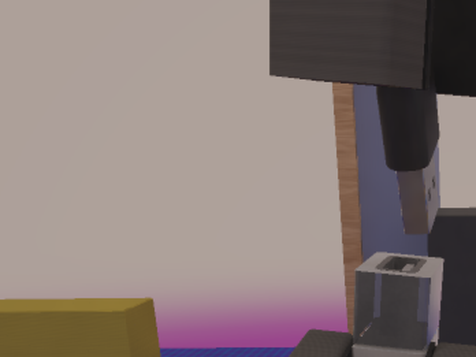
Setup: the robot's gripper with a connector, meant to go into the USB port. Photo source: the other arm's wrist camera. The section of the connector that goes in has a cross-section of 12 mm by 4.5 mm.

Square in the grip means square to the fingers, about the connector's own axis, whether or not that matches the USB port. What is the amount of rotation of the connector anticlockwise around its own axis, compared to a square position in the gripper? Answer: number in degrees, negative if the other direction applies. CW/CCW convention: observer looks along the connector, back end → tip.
28
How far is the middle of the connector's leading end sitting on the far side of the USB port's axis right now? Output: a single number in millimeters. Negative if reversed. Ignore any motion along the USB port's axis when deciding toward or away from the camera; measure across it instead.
-3.4
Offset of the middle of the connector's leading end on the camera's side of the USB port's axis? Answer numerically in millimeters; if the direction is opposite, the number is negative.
3.4
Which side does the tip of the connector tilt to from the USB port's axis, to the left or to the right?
Right
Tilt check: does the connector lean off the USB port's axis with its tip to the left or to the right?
Right
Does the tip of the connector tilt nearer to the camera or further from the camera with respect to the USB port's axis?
Further
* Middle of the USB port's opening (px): (402, 264)
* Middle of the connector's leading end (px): (422, 220)
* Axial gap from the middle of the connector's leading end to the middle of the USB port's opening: 8.5 mm
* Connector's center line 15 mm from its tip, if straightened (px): (427, 130)
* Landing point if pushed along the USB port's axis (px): (419, 268)
